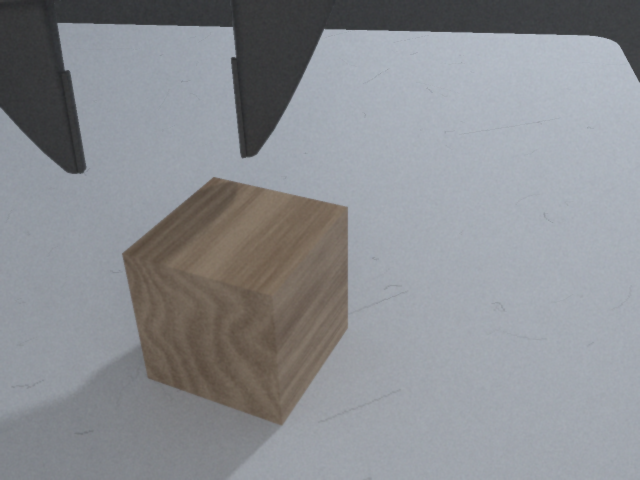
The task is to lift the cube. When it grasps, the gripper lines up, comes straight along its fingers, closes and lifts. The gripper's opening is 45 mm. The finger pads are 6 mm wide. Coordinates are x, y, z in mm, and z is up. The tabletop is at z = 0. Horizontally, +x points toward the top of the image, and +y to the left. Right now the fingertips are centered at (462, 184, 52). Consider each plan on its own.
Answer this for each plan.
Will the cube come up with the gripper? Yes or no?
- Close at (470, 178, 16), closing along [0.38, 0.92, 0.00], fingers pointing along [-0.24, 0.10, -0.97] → No
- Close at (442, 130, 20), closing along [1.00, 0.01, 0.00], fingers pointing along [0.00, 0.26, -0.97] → No
